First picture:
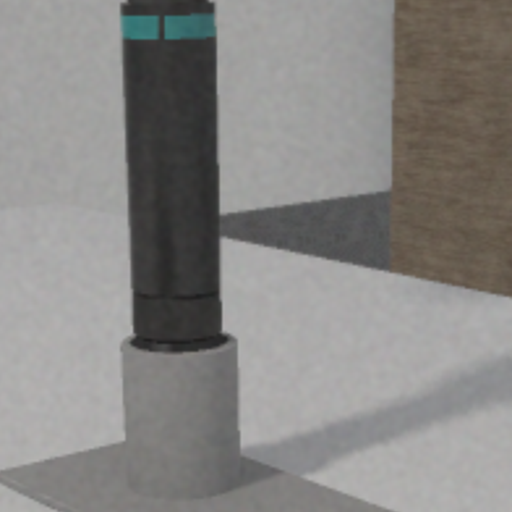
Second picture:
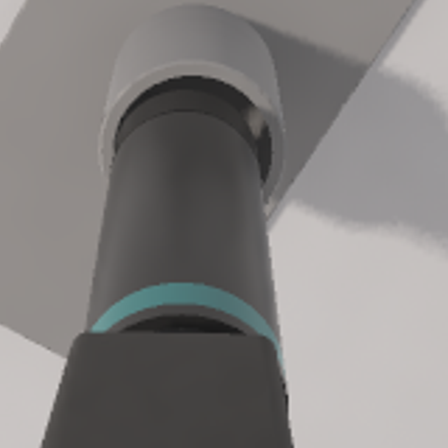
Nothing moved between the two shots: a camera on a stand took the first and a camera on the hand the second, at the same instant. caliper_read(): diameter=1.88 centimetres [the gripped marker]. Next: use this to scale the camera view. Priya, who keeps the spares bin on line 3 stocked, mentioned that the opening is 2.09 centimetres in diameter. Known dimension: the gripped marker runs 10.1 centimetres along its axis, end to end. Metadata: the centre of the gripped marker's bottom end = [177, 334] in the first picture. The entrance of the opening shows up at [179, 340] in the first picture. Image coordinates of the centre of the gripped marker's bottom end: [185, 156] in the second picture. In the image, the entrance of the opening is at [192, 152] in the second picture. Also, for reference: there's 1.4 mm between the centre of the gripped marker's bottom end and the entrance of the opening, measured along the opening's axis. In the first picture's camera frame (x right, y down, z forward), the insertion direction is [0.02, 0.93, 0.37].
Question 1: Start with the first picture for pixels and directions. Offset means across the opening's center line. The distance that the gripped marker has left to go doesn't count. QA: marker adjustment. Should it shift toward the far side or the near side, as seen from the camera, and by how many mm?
Far side, 0.8 mm
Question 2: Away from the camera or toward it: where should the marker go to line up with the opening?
Away from it
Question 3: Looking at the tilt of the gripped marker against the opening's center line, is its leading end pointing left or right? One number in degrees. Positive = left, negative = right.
+0.3
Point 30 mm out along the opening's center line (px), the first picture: [174, 195]
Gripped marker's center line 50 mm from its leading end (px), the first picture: [170, 85]
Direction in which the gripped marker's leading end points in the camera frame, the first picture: [0.01, 0.93, 0.37]
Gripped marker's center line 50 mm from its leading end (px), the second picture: [182, 330]
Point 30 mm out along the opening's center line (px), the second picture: [190, 241]
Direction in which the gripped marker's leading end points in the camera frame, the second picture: [0.01, -0.40, 0.92]
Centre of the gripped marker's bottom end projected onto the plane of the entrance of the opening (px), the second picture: [185, 153]
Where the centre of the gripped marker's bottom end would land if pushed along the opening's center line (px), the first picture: [177, 341]
